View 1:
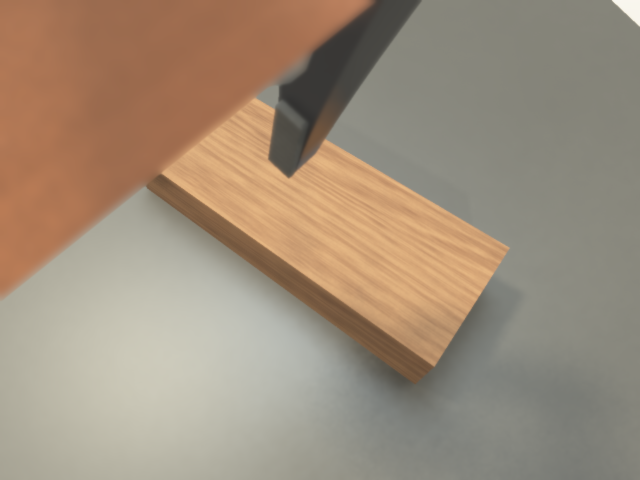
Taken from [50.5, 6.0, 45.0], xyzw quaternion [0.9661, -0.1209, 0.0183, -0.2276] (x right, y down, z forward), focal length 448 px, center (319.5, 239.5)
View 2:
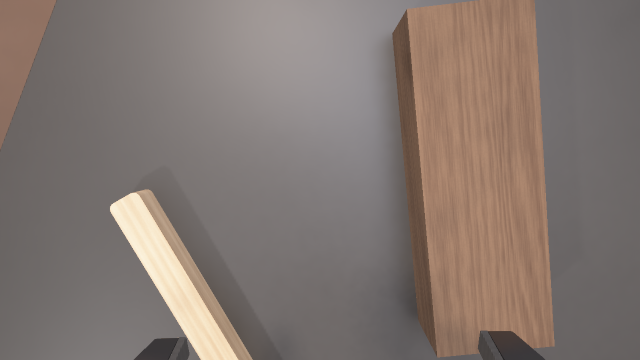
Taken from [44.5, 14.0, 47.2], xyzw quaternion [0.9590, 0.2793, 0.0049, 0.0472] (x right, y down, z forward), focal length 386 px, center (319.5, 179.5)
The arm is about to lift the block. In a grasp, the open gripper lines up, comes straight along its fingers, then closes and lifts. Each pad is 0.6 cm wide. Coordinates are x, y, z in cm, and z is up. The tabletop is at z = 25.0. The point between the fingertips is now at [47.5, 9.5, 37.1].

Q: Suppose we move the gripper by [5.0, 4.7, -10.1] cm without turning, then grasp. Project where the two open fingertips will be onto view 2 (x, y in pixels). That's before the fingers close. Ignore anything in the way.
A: [381, 223] and [532, 219]

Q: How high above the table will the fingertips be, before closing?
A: 2.0 cm

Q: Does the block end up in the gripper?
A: Yes.
